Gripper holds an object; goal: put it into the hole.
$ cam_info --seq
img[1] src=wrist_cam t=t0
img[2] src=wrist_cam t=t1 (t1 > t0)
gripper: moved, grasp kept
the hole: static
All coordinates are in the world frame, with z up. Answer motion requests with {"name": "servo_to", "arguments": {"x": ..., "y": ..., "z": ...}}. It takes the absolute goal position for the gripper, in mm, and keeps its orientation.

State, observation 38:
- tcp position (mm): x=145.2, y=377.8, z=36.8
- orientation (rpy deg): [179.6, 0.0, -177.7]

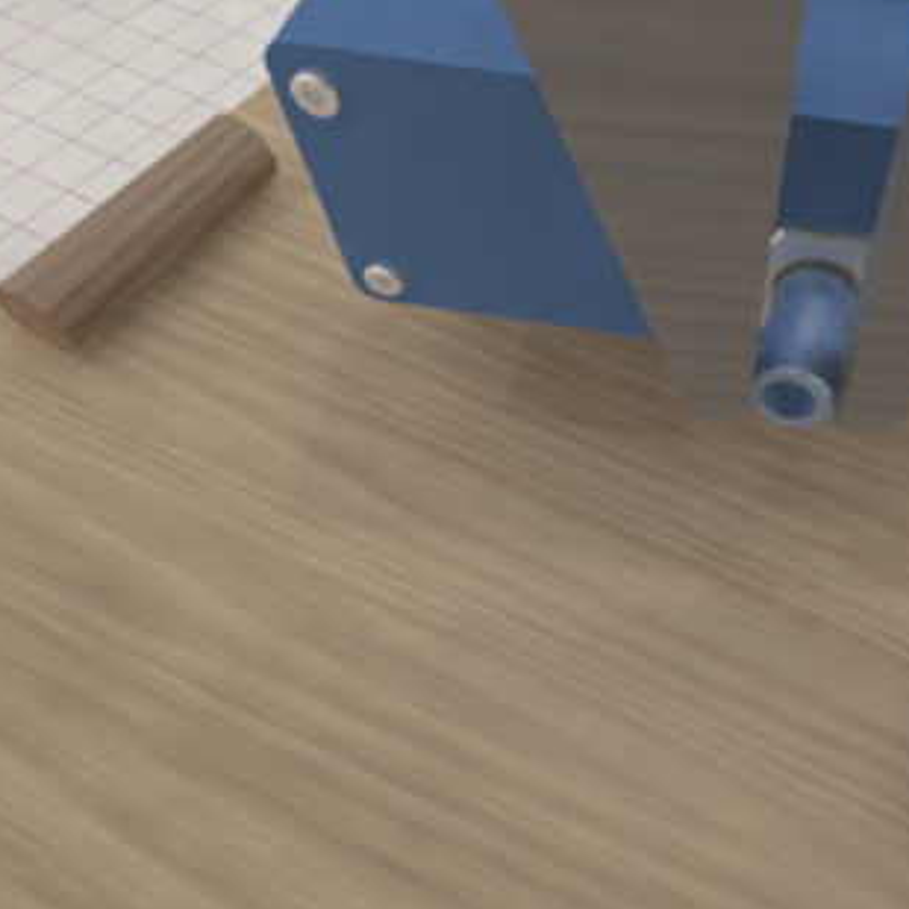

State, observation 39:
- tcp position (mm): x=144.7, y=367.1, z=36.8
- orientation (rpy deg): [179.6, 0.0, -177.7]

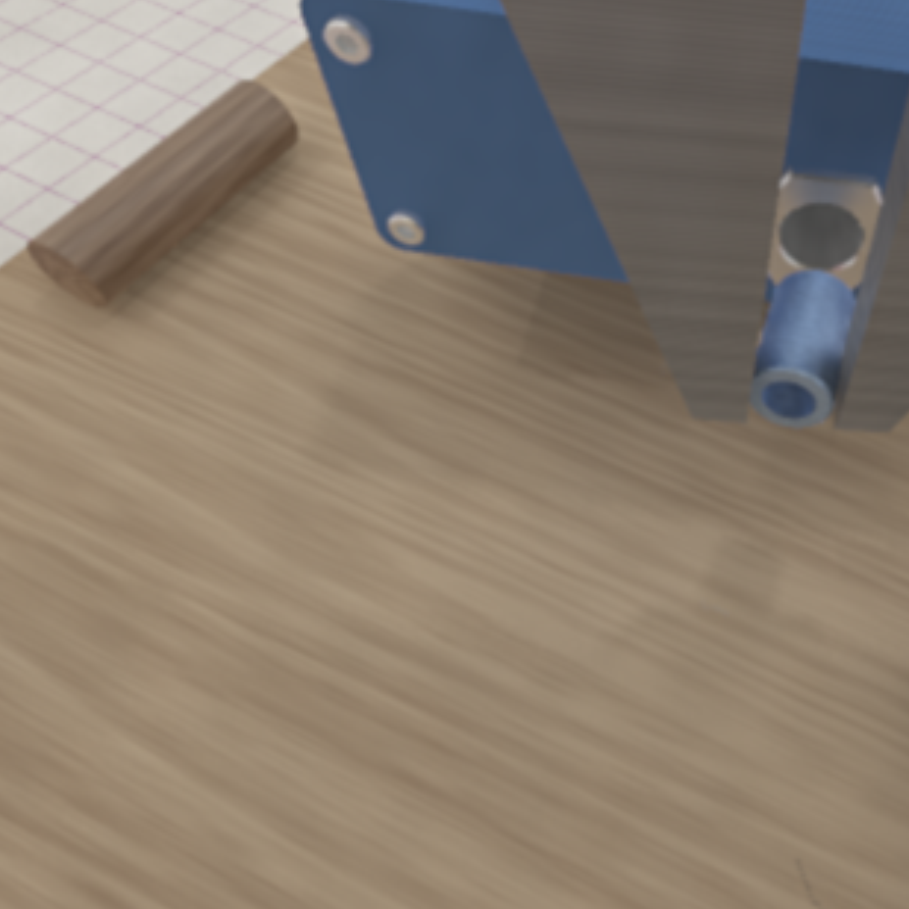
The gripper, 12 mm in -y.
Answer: {"name": "servo_to", "arguments": {"x": 144.7, "y": 355.1, "z": 36.8}}

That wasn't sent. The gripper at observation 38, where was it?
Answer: x=145.2, y=377.8, z=36.8

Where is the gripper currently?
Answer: x=144.7, y=367.1, z=36.8
